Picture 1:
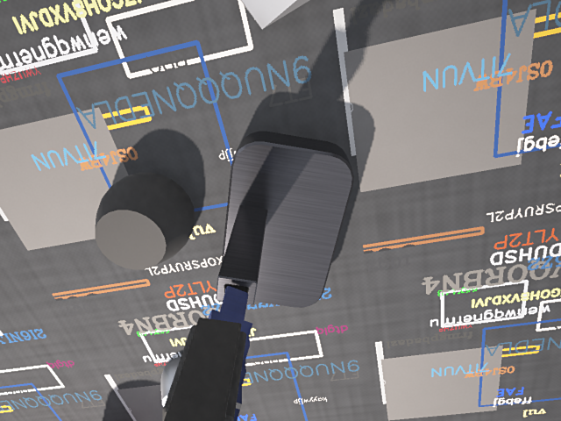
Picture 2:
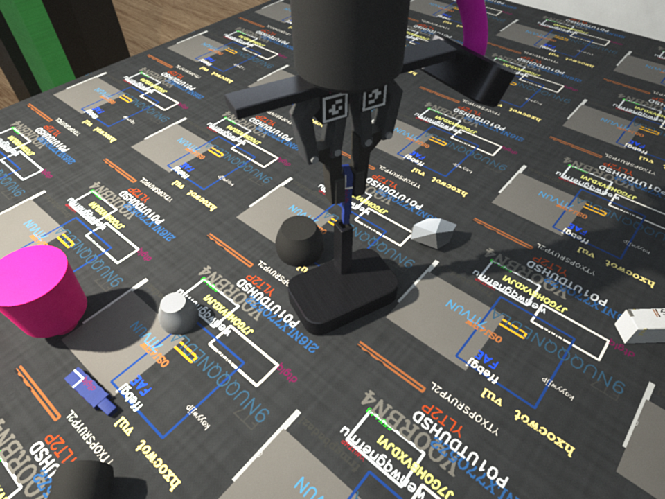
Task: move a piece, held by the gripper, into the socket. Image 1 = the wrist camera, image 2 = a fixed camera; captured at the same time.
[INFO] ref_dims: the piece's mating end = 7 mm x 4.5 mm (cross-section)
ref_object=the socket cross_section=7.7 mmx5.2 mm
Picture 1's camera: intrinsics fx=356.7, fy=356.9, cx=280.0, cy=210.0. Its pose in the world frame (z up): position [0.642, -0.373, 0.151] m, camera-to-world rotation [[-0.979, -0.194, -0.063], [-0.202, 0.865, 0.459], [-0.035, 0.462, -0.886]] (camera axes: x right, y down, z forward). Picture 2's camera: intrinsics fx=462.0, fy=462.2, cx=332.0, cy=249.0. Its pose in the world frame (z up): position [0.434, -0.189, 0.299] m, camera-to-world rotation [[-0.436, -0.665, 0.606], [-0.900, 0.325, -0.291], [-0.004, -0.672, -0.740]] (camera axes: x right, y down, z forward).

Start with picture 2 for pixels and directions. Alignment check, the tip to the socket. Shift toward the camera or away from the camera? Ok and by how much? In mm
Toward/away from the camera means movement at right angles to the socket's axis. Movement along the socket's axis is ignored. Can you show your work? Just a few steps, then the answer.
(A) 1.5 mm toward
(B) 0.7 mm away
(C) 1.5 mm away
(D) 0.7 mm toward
Picture 2: tip at [345, 221], socket at [343, 224]
Picture 1: tip at [235, 294], socket at [236, 291]
Let g be the gap along the axis, d the offset away from picture 2's camera, and s the offset to the right in picture 2
s ≈ 1.3 mm
In picture 2 it looks 2.5 mm out along the axis: 0.71 g + 0.7 d = 2.5
In picture 1 it looks 0.8 mm out along the axis: 0.66 g - 0.34 d - 0.67 s = 0.8
Solving: g = 2.9 mm, d = 0.7 mm
Answer: D
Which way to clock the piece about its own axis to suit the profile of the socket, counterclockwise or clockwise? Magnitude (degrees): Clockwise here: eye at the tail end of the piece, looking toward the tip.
Counterclockwise, 15 degrees
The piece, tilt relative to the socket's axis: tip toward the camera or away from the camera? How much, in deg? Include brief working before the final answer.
Tip at [345, 221]
30 mm back along its center line: [346, 188]
If it were straight, that would be at [346, 188]
The difference has a component of 0.1 px away from the camera
At about 0.98 px/mm, that's 0.1 / 0.98 = 0.1 mm
Its tail end leans asin(0.1 / 30) = 0° that way
Answer: 0 degrees
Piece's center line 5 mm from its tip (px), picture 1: [233, 306]
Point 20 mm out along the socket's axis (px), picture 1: [224, 343]
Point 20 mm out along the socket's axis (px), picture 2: [343, 203]
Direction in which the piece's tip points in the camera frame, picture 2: [0.00, 0.67, 0.74]
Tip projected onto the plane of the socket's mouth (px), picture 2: [345, 224]
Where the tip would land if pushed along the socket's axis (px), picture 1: [236, 288]
